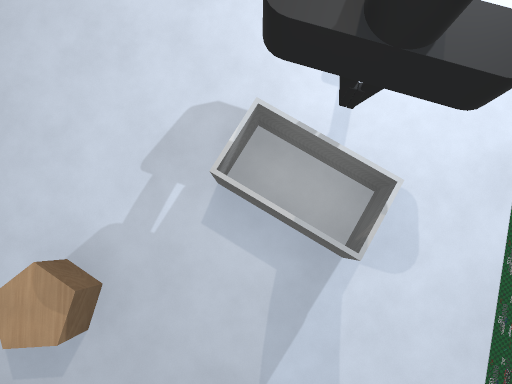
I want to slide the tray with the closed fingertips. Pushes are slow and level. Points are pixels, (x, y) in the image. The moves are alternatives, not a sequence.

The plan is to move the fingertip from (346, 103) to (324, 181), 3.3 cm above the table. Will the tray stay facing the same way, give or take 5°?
No

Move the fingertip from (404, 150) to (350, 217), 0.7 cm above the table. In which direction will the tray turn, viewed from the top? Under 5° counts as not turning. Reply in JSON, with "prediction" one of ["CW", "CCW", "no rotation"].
{"prediction": "CW"}

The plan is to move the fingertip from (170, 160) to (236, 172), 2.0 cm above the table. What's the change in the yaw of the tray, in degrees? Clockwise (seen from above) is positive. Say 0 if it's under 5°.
0

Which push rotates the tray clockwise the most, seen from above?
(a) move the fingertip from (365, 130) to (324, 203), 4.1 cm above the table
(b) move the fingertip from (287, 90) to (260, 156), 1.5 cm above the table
(a)

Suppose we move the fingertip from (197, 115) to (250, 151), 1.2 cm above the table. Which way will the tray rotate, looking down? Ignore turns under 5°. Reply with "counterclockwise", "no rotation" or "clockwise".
no rotation

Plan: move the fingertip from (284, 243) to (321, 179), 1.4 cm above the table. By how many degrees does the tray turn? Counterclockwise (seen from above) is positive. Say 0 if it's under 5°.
27
